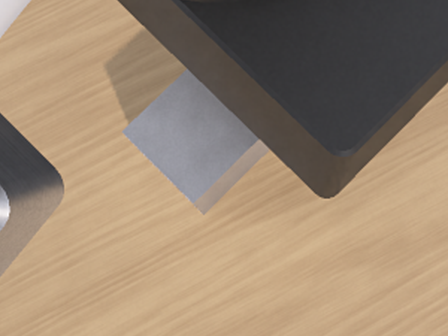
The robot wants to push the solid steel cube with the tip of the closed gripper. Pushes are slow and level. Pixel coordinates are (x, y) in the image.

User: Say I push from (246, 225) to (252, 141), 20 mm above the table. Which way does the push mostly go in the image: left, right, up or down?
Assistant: up

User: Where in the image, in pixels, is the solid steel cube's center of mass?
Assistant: (199, 141)

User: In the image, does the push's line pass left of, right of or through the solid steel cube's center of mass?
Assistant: Right of it

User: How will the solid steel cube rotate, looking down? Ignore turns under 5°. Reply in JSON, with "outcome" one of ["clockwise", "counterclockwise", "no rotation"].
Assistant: {"outcome": "counterclockwise"}
